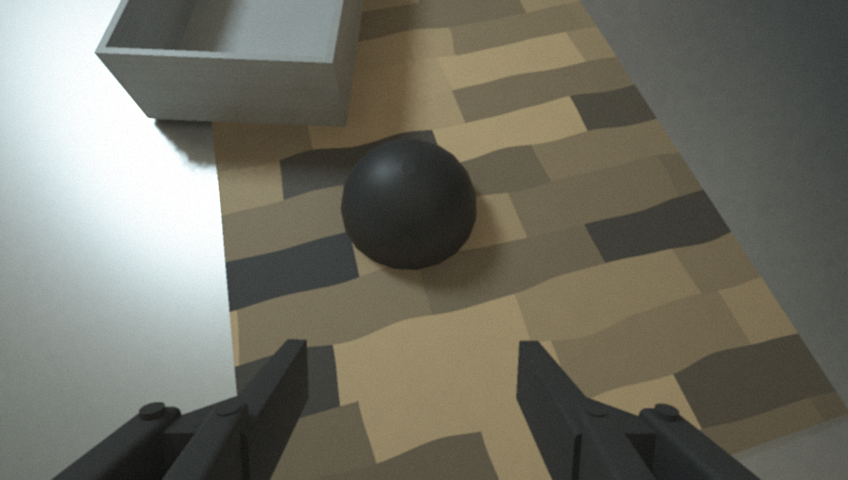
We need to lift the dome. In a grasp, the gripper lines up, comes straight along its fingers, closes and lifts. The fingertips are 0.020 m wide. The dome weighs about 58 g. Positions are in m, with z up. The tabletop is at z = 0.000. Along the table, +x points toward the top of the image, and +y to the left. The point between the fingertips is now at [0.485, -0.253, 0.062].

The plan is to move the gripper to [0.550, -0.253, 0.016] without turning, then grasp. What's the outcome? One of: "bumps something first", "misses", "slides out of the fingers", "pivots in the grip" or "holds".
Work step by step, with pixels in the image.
Open fingertips: [345, 241] and [482, 243]
Their height above the table: 0.016 m
Way in: clear.
The fingers overlap it by 0.007 m from their tips.
They meet a corner or a slope.
That's too steep for friction to hold.
Answer: slides out of the fingers

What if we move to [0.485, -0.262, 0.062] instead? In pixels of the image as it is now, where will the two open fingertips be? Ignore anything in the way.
[335, 369] and [544, 370]

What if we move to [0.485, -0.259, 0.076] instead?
[316, 361] and [548, 362]

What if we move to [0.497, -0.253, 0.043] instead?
[323, 342] and [502, 343]

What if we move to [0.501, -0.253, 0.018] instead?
[335, 345] and [490, 346]

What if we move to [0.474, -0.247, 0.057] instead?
[287, 408] and [498, 409]

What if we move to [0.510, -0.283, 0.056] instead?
[405, 296] and [591, 297]

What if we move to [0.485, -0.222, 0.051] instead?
[220, 374] and [417, 375]
